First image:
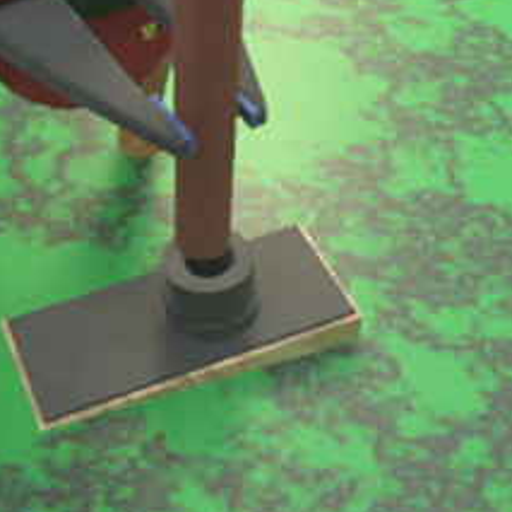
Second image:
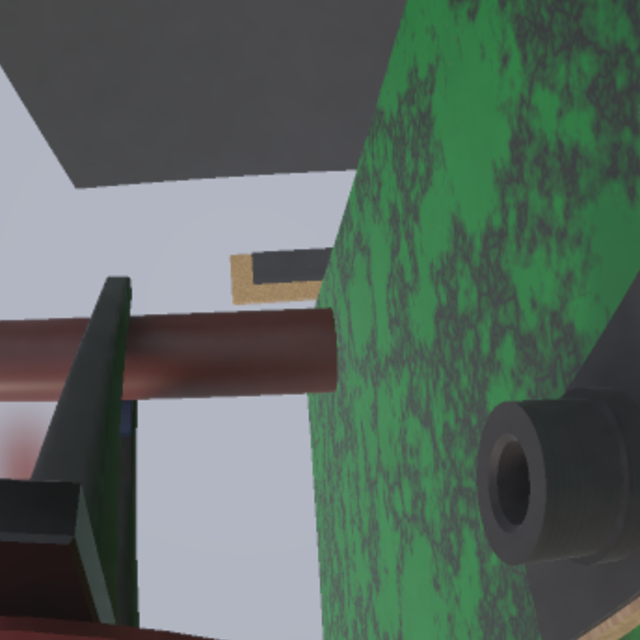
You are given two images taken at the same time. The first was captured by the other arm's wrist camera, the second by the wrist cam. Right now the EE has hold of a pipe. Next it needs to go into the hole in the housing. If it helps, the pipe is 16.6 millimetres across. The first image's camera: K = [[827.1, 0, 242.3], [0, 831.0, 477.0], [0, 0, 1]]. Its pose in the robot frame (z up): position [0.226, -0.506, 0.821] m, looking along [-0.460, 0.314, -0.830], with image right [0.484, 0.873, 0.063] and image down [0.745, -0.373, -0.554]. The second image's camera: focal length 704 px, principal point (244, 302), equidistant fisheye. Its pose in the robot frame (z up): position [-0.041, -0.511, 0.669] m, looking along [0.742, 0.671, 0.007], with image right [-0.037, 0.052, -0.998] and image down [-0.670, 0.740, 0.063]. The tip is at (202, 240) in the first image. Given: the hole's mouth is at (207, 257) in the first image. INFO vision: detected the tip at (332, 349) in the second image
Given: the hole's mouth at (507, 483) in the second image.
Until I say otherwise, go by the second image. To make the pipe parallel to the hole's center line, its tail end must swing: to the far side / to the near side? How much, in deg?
near side, 5°

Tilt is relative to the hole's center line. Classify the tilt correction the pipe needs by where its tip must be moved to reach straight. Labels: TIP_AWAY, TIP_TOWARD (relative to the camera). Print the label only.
TIP_AWAY

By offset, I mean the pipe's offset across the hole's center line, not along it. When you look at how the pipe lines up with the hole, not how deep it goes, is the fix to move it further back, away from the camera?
No

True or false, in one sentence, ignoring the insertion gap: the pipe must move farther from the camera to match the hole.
False, it must not move farther from the camera.

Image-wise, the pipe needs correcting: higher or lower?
Lower

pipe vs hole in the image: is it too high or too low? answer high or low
high

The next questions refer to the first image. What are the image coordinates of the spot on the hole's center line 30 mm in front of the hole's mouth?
(201, 188)

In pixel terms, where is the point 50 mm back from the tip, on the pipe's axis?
(206, 84)

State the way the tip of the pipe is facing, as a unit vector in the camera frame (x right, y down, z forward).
[-0.06, 0.53, 0.84]

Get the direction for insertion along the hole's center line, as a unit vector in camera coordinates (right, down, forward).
[0.03, 0.52, 0.85]

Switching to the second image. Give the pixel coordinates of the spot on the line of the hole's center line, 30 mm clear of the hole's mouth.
(360, 492)

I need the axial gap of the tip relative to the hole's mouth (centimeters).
3.39 cm

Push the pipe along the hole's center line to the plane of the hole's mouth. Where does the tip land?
(492, 348)

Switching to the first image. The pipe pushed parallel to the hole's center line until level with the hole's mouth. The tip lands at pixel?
(209, 317)
